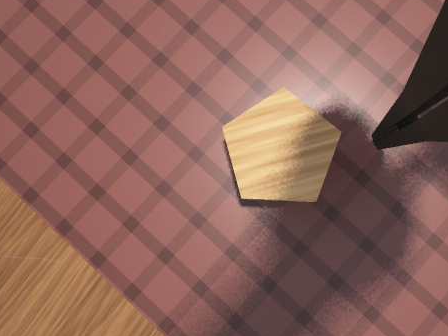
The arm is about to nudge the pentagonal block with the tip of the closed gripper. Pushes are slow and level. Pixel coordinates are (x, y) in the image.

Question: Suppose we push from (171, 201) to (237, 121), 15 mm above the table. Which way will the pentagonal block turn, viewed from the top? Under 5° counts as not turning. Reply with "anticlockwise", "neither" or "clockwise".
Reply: clockwise
